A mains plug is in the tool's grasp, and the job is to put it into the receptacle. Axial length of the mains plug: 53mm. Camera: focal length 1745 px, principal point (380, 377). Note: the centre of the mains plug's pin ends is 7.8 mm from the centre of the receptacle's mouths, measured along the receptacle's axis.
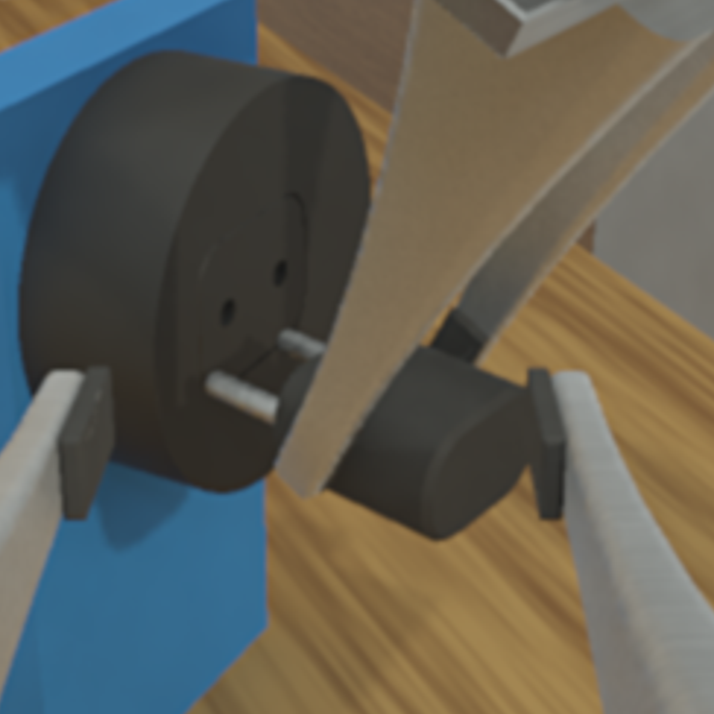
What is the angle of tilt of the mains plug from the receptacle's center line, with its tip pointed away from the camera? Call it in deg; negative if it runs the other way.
9

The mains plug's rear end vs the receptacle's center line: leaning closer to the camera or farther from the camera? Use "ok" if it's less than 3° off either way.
Closer

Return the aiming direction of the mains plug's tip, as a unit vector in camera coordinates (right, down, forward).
[-0.78, -0.34, 0.52]

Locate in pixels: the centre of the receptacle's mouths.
(254, 292)

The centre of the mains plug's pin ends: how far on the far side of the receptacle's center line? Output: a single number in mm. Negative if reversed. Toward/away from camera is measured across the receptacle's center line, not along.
-10.3

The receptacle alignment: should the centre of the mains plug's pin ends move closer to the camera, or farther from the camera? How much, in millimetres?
Farther, 10.3 mm

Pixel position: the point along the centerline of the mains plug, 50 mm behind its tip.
(473, 460)
